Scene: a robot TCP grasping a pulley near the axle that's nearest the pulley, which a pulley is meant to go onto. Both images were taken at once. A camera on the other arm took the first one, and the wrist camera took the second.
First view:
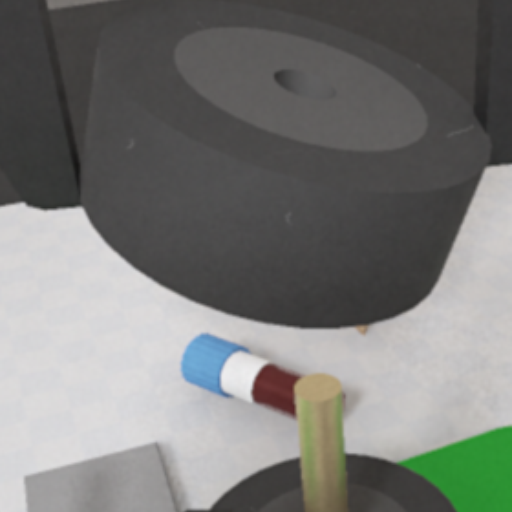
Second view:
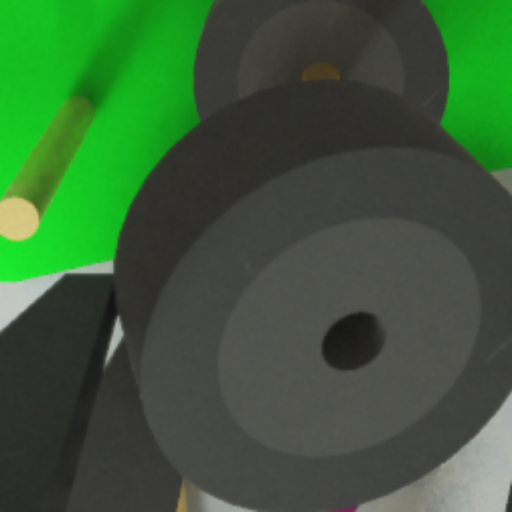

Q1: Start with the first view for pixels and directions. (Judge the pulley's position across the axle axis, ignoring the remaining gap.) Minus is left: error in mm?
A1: -5.5 mm
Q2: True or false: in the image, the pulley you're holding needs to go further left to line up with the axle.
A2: False
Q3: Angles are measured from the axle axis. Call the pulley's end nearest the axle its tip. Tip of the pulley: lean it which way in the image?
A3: Right
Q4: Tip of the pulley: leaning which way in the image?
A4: Left
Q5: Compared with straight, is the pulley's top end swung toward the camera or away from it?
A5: The top end is swung toward the camera.
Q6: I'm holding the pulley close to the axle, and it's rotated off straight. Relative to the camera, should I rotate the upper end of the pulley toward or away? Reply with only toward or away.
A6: away
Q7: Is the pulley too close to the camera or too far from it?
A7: Too close
